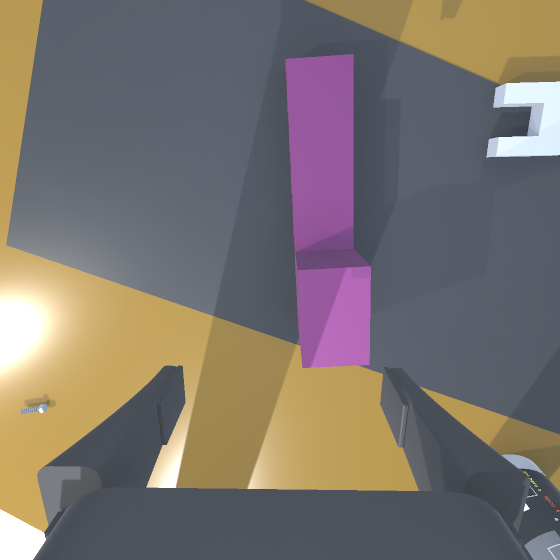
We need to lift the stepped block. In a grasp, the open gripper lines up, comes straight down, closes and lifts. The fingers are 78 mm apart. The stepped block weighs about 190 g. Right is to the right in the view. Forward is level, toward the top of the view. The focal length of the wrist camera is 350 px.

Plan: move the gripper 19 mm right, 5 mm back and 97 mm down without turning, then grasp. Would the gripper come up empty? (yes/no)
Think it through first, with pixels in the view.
Open fingertips: (253, 308) and (370, 309)
Their height above the table: 24 mm
Way in: clear.
The fingers overlap it by 41 mm from their tips.
Width at the pads: 38 mm
Once gripped, the pads press on it head-on.
Weight: about 190 g
Center of mass: (325, 253), 38 mm horizontally from the middle of where it's gripped
The pads can hold that.
Answer: no

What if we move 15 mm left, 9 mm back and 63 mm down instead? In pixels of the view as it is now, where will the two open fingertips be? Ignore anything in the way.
(190, 335) and (325, 337)

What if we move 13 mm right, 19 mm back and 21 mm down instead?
(228, 394) and (394, 395)

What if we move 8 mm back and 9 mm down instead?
(191, 389) and (374, 391)

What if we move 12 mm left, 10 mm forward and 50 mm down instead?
(186, 313) and (335, 314)

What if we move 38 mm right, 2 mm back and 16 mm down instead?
(280, 367) and (458, 368)

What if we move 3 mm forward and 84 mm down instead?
(221, 303) and (346, 304)

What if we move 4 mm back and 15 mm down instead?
(194, 372) and (371, 374)

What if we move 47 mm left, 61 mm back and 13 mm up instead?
(74, 531) and (263, 533)
